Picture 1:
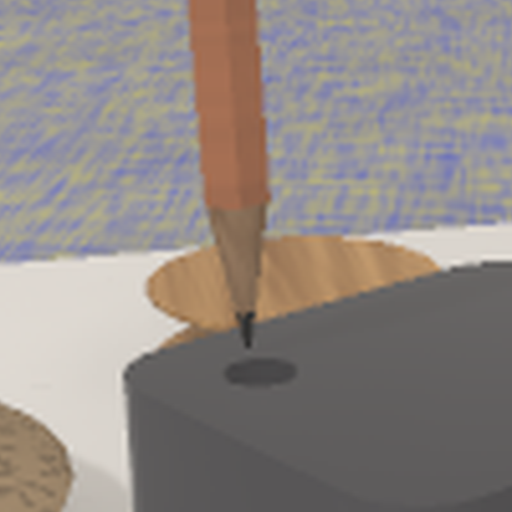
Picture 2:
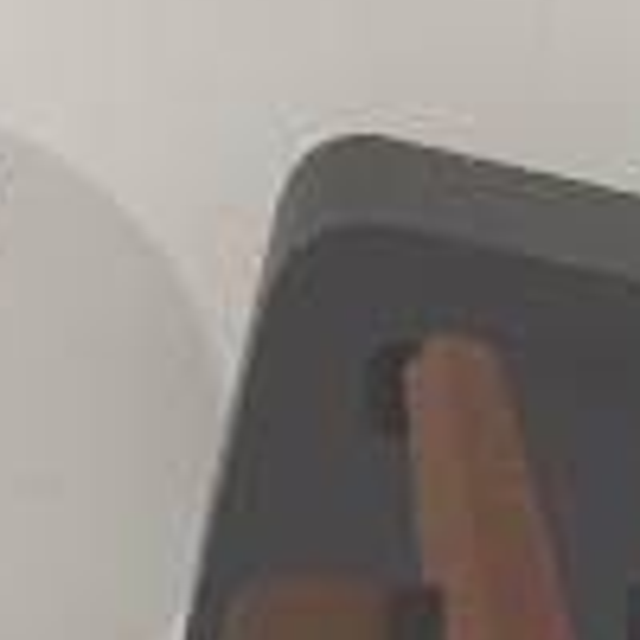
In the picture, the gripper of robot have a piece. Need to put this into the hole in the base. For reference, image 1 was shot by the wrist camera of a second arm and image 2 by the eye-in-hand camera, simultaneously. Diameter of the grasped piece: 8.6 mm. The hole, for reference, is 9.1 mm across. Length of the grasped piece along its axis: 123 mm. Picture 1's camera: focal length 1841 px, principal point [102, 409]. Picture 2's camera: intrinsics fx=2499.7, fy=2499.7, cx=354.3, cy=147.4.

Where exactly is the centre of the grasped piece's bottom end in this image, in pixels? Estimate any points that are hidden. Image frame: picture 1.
[247, 346]
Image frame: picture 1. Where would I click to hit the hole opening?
[260, 372]
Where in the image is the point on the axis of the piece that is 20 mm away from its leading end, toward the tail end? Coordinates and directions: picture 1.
[235, 181]
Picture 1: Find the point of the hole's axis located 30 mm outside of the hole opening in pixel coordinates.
[250, 116]
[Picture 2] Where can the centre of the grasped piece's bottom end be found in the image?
[446, 336]
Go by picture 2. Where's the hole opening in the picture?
[402, 390]
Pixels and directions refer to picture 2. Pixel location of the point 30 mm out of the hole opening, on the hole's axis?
[412, 490]
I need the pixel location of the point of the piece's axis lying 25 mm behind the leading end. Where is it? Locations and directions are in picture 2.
[458, 399]
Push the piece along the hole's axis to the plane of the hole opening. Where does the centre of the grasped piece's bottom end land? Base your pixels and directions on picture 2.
[446, 333]
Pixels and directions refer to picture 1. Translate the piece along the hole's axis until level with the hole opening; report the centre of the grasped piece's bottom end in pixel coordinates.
[248, 353]
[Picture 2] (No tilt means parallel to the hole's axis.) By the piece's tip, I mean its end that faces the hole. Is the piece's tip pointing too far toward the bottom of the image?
Yes
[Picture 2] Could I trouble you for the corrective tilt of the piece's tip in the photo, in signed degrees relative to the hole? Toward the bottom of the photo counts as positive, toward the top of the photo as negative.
-2°
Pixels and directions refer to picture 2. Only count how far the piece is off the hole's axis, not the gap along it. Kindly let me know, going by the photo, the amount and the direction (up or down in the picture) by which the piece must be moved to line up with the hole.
Down, 5.2 mm
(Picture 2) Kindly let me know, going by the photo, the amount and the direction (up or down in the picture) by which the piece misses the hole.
Up, 5.2 mm
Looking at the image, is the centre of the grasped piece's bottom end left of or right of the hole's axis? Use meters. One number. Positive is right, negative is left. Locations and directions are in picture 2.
0.0039
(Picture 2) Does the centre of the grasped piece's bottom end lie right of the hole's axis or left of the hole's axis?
Right
